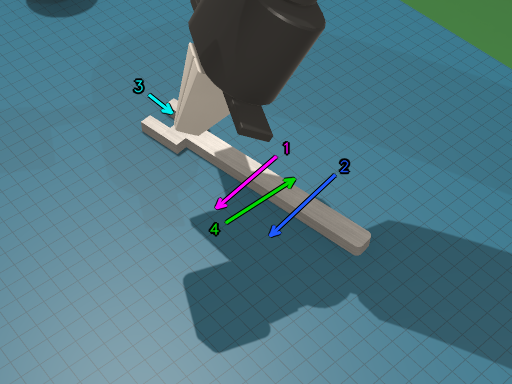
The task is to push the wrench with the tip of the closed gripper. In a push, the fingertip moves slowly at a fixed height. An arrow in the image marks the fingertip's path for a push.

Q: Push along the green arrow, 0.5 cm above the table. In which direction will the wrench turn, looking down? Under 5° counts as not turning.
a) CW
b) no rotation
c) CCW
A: c
